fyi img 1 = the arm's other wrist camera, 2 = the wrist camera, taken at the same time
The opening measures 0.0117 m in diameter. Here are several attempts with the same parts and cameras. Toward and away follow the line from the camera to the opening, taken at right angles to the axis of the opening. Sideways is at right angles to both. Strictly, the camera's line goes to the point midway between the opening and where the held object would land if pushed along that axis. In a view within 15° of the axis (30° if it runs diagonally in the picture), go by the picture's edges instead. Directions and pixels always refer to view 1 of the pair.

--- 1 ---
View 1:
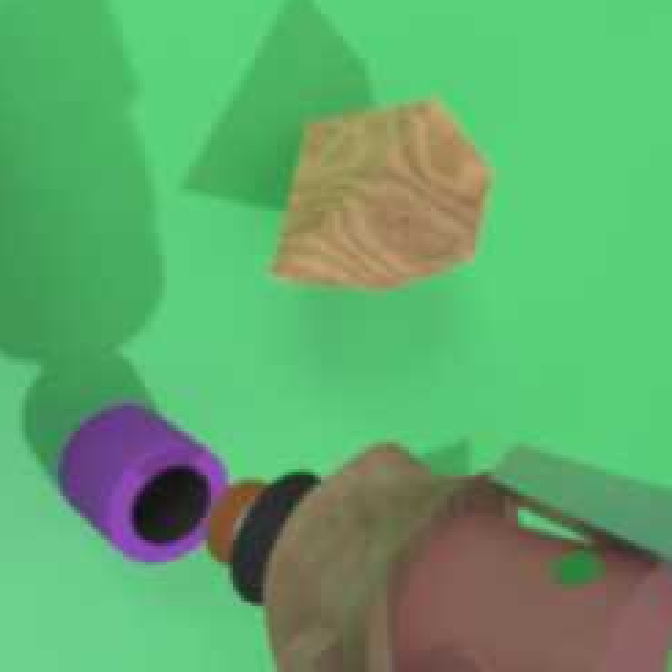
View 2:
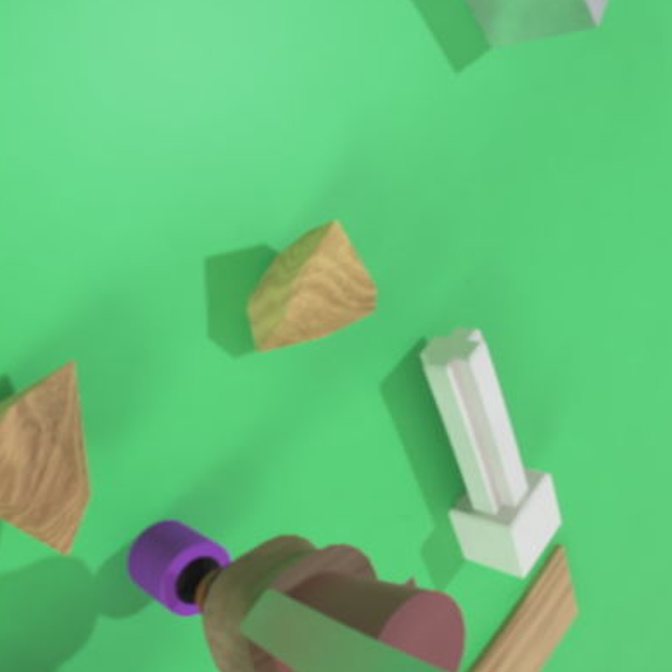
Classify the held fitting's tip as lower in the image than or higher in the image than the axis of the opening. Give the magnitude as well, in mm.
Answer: higher, 3.5 mm

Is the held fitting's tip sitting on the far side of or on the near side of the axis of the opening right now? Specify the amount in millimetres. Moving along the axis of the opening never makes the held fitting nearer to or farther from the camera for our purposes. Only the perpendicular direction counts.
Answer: far side, 0.1 mm

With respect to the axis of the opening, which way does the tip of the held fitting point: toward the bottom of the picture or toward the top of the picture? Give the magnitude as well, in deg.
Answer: down, 10 degrees

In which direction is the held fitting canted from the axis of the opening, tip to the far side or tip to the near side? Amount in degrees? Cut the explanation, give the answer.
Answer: near side, 8 degrees
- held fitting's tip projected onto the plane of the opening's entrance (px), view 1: [189, 485]

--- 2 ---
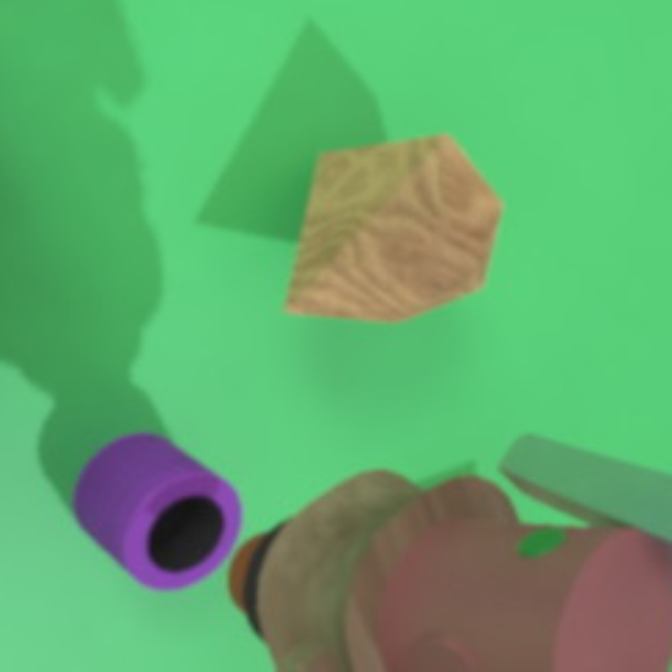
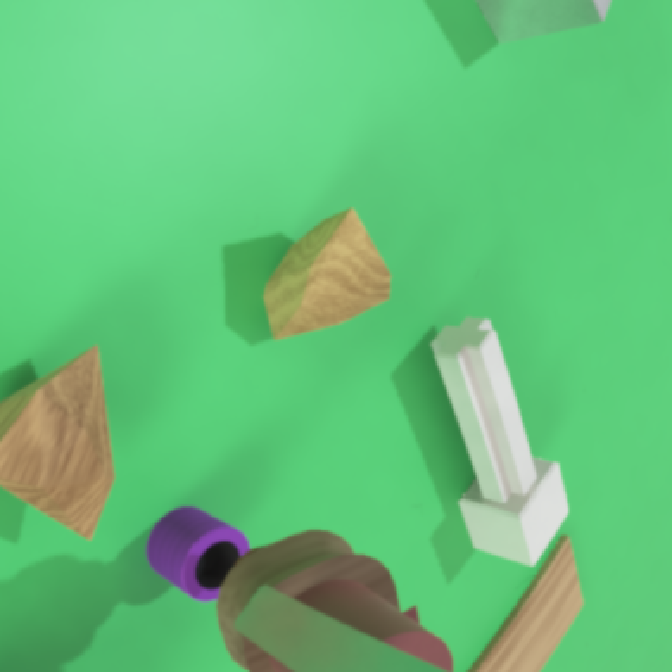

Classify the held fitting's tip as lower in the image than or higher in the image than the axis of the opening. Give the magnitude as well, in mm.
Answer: higher, 1.9 mm

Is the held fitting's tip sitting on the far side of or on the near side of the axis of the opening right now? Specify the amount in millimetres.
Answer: far side, 3.0 mm

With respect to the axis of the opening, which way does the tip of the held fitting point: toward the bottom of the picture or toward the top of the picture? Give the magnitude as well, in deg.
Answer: down, 15 degrees
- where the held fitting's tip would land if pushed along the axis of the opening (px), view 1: [209, 533]

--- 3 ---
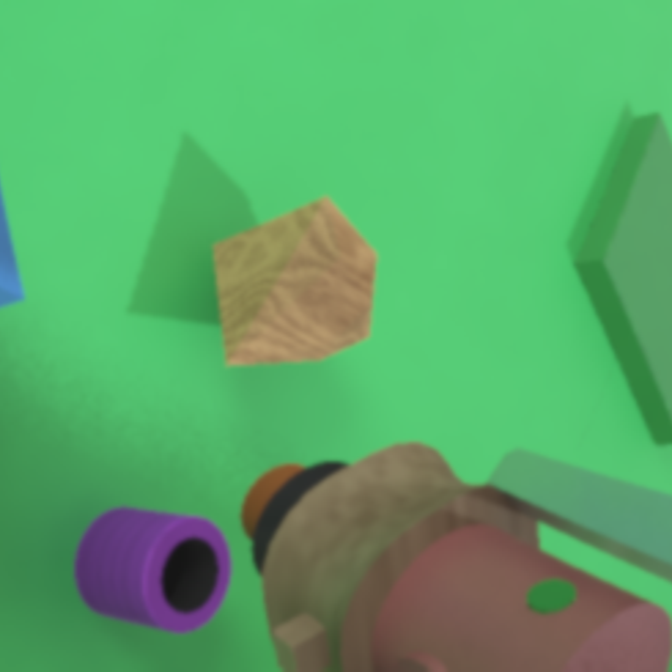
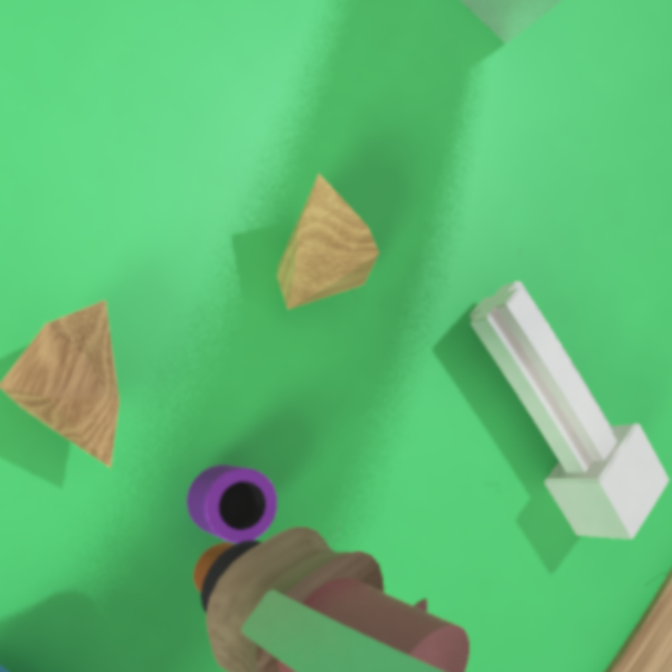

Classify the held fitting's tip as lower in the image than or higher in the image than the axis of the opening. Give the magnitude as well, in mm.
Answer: higher, 11.3 mm

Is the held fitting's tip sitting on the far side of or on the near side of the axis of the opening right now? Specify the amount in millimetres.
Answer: near side, 12.9 mm

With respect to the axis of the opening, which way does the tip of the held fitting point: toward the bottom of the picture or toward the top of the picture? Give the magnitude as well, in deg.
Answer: up, 20 degrees

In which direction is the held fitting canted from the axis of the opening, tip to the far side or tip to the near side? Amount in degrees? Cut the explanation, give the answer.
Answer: far side, 8 degrees
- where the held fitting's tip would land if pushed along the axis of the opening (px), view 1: [138, 488]

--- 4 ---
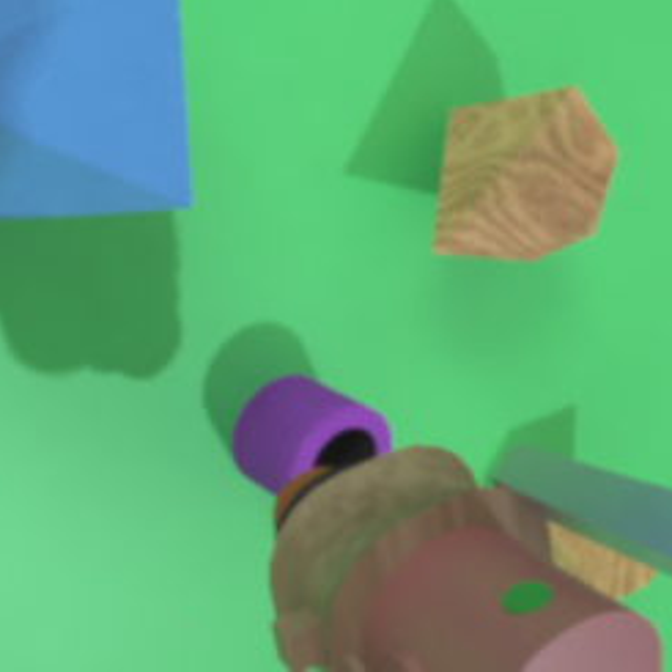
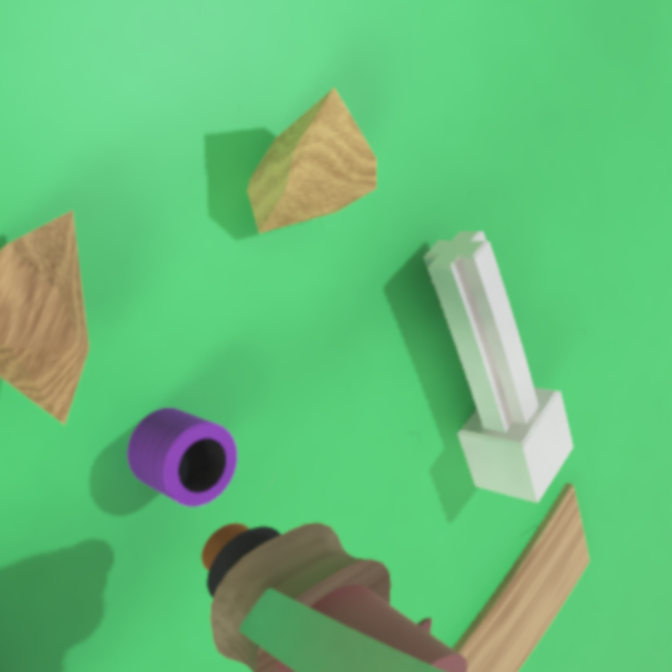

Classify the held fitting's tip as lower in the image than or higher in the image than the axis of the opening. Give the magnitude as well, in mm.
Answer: lower, 6.8 mm

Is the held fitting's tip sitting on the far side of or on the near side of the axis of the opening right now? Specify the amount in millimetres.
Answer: near side, 11.8 mm

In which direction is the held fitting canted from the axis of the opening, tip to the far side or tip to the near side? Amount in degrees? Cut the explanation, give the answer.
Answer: far side, 9 degrees
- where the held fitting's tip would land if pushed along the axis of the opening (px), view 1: [263, 475]
